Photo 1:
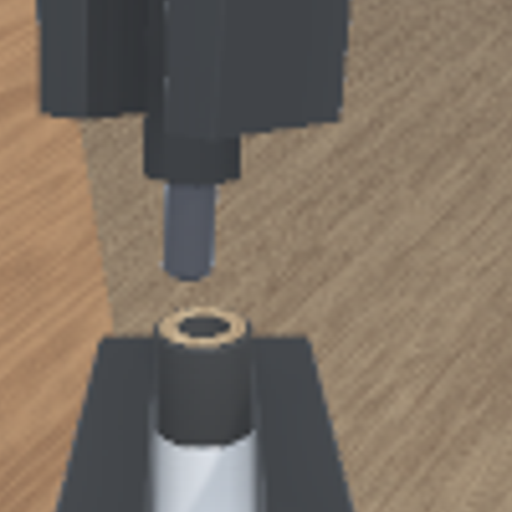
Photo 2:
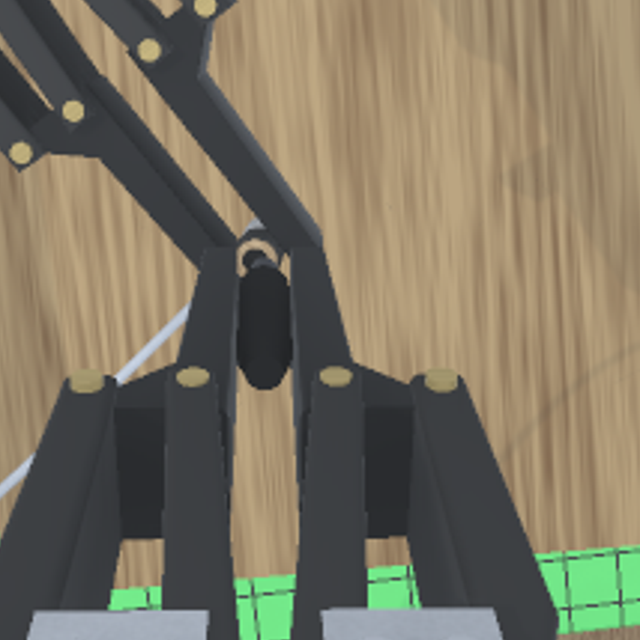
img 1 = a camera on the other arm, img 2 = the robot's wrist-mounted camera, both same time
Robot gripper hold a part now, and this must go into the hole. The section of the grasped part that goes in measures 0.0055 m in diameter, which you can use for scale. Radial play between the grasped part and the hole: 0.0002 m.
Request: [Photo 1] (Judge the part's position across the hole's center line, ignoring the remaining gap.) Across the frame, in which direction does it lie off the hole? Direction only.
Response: left
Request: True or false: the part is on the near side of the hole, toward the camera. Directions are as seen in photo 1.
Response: False
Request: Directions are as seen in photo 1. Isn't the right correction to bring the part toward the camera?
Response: Yes
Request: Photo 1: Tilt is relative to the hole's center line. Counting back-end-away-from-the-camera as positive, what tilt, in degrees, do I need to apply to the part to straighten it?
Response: -11 degrees
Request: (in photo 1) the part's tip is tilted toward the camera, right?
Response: yes
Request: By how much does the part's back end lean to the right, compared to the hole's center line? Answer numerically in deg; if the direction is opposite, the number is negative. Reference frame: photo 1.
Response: 3
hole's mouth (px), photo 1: (203, 326)
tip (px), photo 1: (187, 277)
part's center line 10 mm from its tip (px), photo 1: (191, 185)
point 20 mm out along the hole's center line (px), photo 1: (200, 151)
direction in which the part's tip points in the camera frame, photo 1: [-0.04, 0.97, 0.24]
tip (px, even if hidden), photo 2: (264, 267)
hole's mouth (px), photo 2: (255, 261)
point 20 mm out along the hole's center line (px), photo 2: (246, 281)
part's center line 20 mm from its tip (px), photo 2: (264, 307)
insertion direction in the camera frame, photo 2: [0.07, -0.20, 0.98]
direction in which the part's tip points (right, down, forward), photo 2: [-0.02, -0.38, 0.93]
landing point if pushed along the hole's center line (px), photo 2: (266, 262)
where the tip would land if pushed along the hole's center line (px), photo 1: (188, 319)
